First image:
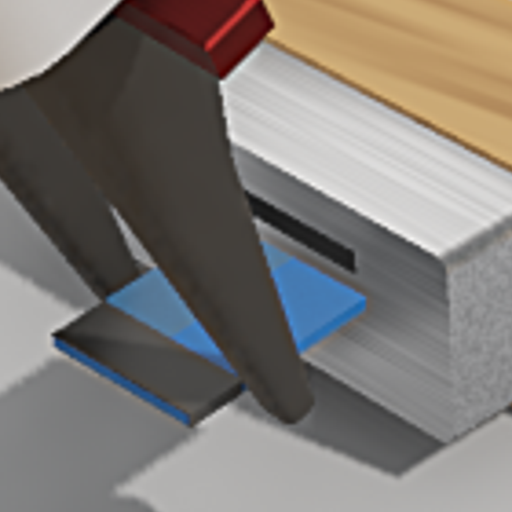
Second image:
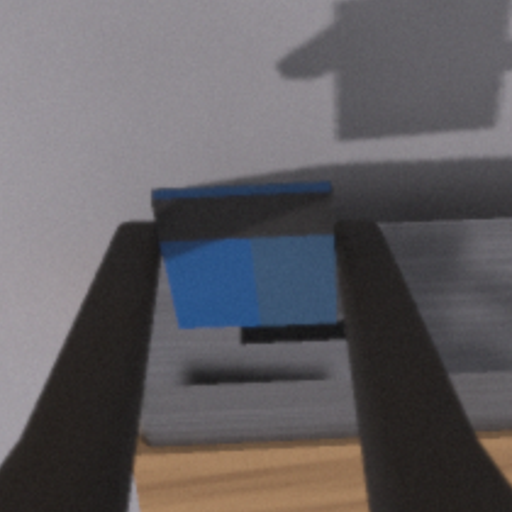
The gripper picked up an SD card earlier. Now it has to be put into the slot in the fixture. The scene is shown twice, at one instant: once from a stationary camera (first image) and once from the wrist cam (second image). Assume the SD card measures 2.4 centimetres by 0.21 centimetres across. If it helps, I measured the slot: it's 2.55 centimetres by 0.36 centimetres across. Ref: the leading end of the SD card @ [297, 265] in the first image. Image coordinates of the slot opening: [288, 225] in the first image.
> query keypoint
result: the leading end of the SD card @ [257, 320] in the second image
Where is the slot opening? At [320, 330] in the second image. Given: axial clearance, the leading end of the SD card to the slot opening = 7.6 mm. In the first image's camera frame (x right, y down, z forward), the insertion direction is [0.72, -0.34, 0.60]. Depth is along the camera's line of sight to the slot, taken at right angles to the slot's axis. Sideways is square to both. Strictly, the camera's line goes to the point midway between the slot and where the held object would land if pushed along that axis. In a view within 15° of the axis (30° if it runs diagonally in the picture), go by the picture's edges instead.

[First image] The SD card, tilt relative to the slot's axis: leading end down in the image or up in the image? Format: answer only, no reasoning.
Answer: up
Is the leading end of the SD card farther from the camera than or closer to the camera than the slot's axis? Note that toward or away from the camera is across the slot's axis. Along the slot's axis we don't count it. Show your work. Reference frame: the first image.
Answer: The first image: leading end at [297, 265], slot at [288, 225]
The second image: leading end at [257, 320], slot at [320, 330]
Let g be the gap along the axis, d the offset away from the first image's camera, and s the offset downward in the first image
s ≈ 5.0 mm
In the first image it looks 1.4 mm out along the axis: 0.84 g + 0.54 d = 1.4
In the second image it looks -9.6 mm across the axis (right is positive): 0.62 d - 0.79 s = -9.6
Solving: g = 7.5 mm, d = -9.1 mm
Answer: closer
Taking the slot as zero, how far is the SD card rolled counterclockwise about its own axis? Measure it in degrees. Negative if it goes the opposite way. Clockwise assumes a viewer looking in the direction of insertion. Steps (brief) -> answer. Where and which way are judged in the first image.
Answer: Across its leading end, its midline runs from [229, 227] to [367, 303]
Matched to the slot, that would run from [229, 231] to [367, 299]
So it's rolled about 3° clockwise
Answer: -3
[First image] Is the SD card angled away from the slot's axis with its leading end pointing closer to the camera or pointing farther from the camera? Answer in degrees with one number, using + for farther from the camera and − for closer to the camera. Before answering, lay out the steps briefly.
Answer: Leading end at [297, 265]
30 mm back along its center line: [131, 373]
If it were straight, that would be at [118, 366]
The difference has a component of 6.8 px closer to the camera
At about 4.11 px/mm, that's 6.8 / 4.11 = 1.7 mm
Its back end leans asin(1.7 / 30) = 3° that way, so its leading end points farther from the camera
Answer: +3
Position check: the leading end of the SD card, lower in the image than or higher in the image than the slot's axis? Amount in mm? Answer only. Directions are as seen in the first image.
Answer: 5.0 mm lower
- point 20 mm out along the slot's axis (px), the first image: [172, 289]
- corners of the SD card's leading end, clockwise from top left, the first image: [229, 221], [367, 296], [367, 310], [229, 234]
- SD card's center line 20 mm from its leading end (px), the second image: [247, 243]
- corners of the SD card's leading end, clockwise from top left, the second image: [179, 317], [336, 311], [336, 323], [179, 329]
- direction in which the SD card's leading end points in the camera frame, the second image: [0.07, 0.72, 0.69]
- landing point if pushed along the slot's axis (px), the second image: [257, 347]
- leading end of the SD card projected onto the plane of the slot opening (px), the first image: [340, 240]
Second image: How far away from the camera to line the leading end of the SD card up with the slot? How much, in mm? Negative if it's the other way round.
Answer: +3.6
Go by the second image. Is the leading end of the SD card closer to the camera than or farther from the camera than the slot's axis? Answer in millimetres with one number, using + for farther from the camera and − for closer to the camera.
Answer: -3.6
